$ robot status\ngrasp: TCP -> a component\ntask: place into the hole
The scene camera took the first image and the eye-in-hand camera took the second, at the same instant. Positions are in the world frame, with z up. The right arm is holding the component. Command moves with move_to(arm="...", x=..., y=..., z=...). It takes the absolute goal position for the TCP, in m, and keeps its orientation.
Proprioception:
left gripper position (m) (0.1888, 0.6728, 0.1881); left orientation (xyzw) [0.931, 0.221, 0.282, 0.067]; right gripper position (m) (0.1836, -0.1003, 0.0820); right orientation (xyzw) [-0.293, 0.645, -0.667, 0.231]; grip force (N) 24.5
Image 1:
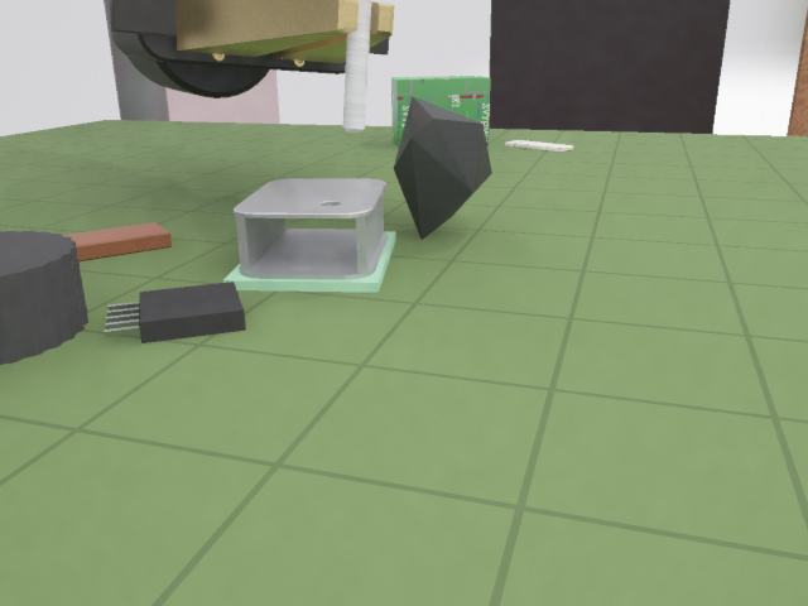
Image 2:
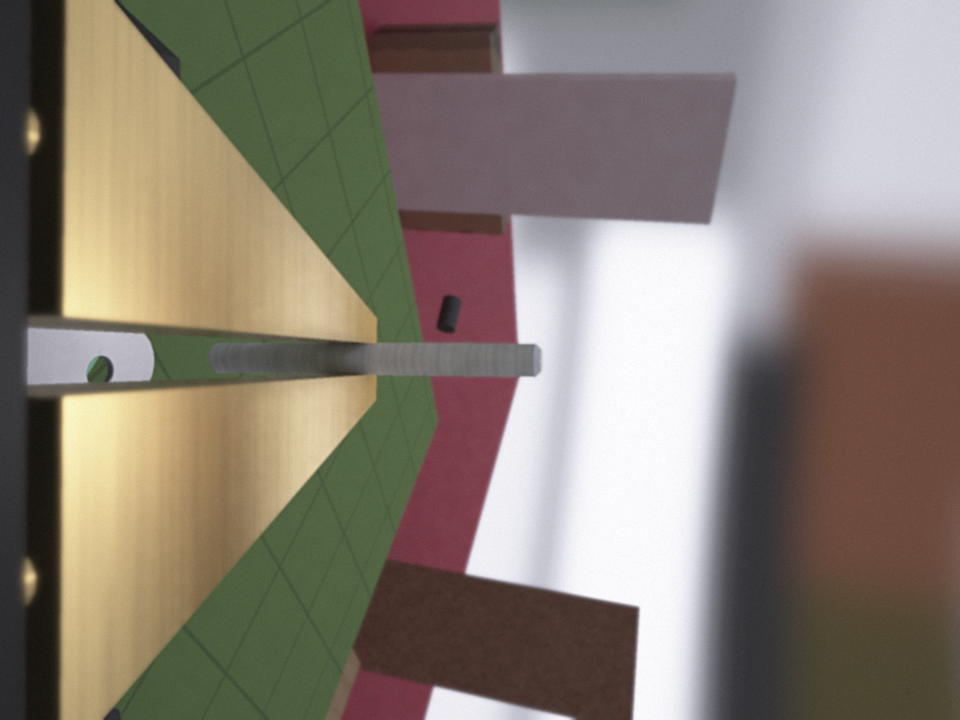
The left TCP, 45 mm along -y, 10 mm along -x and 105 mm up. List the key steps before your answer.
Now at (0.1888, 0.6728, 0.1881)
Move by (-0.0100, -0.0450, 0.1050)
x: 0.1888 - 0.0100 = 0.1788
y: 0.6728 - 0.0450 = 0.6278
z: 0.1881 + 0.1050 = 0.2931
Answer: move_to(arm="left", x=0.1788, y=0.6278, z=0.2931)
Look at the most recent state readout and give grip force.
24.5 N
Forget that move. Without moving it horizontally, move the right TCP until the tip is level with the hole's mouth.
move_to(arm="right", x=0.1836, y=-0.1003, z=0.0584)
